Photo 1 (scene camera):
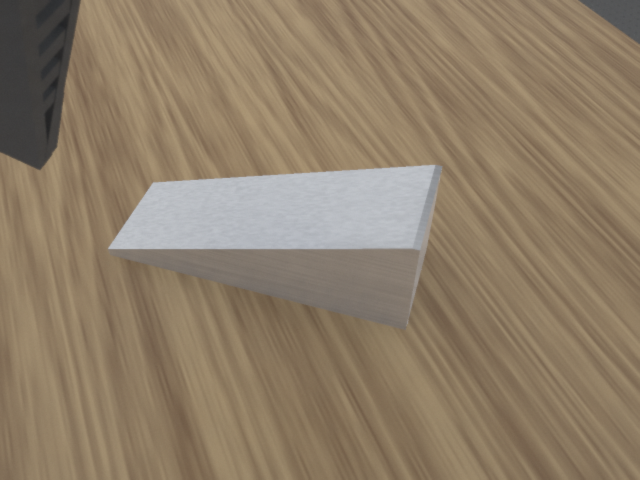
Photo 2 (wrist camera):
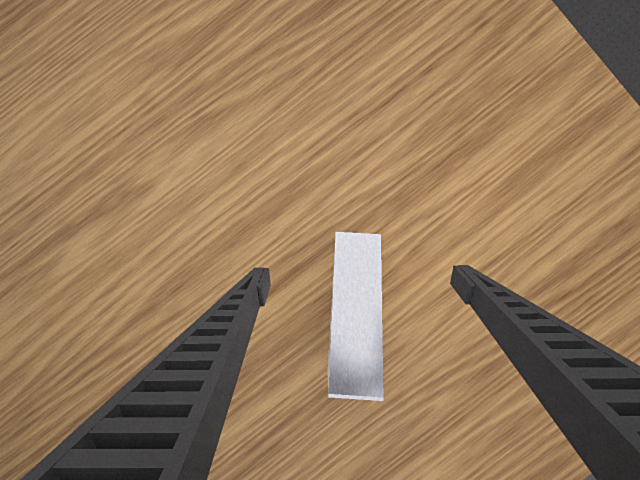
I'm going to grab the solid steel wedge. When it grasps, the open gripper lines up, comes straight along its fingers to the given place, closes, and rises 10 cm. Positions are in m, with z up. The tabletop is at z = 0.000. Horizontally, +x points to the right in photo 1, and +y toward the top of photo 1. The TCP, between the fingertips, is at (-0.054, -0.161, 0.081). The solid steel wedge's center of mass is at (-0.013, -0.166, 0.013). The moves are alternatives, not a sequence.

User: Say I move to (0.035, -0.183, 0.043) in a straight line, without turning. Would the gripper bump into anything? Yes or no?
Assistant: No

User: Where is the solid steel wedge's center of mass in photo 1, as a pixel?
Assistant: (308, 236)

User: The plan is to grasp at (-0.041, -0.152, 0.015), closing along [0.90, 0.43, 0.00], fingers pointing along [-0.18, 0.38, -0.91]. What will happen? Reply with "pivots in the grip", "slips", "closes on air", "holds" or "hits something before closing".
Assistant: slips

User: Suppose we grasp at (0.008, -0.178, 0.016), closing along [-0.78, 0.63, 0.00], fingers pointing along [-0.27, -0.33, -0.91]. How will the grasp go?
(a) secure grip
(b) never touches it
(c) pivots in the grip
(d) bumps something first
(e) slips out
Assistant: d

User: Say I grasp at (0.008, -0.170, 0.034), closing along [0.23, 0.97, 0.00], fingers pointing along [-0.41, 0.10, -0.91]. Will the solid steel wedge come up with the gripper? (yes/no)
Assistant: yes

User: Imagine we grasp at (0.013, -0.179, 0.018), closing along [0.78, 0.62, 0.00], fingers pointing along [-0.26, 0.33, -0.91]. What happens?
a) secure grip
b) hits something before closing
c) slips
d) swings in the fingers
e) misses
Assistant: c

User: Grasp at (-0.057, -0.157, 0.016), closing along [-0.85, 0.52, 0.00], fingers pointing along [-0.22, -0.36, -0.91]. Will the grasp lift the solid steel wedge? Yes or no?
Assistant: No

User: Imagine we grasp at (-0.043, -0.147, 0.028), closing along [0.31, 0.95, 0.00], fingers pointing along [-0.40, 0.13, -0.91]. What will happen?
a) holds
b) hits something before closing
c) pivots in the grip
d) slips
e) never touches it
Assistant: e

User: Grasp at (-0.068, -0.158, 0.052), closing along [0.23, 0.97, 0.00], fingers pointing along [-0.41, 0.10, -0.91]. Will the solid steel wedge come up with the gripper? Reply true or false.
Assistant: false
